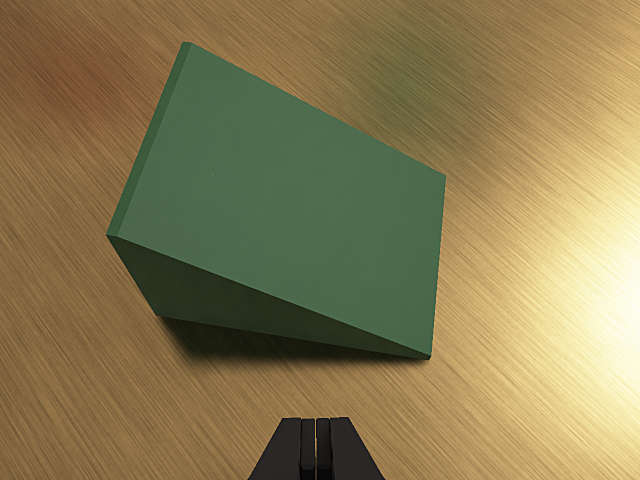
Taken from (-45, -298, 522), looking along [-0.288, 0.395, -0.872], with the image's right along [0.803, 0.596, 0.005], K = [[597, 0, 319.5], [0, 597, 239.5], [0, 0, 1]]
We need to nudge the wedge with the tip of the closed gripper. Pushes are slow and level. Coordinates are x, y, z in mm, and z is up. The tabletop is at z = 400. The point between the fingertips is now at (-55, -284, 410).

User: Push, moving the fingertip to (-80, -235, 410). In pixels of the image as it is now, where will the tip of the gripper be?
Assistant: (357, 204)

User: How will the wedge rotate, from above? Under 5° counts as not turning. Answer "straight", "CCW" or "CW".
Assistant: CCW
